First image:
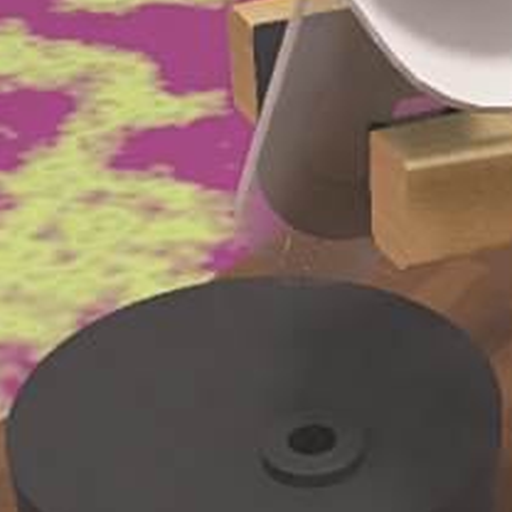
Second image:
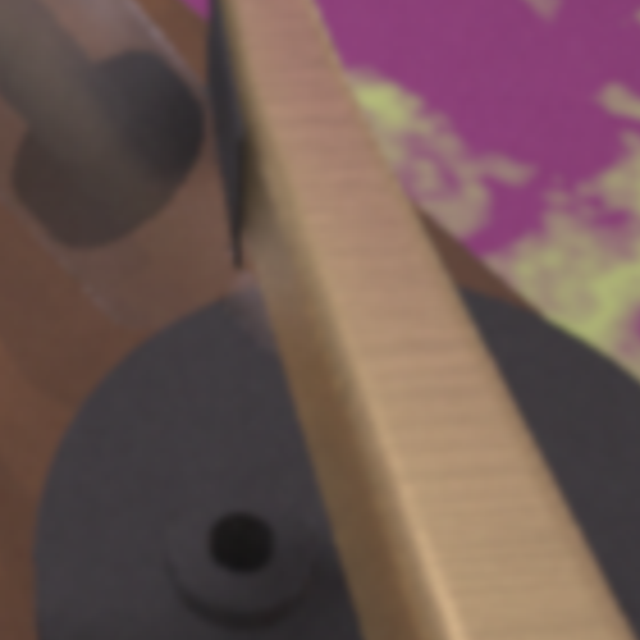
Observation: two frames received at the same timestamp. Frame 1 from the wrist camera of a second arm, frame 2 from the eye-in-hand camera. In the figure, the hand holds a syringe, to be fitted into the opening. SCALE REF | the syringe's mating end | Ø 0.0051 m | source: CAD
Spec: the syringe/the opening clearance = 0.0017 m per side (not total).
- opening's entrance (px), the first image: (312,439)
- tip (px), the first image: (290,275)
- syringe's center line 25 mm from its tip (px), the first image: (321,197)
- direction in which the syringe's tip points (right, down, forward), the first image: [-0.31, 0.45, 0.84]
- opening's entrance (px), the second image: (241,542)
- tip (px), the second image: (278,338)
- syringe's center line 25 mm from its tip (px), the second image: (157,201)
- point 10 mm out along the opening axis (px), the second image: (243,481)
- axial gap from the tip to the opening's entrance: 31.1 mm
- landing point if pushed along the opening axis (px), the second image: (271,534)
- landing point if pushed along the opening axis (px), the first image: (299,429)
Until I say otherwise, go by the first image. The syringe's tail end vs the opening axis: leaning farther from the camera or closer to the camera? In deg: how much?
32° closer
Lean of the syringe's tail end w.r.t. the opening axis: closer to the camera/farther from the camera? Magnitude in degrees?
32° closer
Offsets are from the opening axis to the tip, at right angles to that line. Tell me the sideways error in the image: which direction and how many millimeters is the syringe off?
Left, 2.1 mm
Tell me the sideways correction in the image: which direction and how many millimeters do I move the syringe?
Right, 2.1 mm
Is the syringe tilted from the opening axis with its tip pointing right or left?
left
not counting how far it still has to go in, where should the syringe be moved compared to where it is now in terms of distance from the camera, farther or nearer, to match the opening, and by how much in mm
nearer, 3.2 mm
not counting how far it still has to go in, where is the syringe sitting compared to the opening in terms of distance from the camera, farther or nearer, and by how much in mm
farther, 3.2 mm
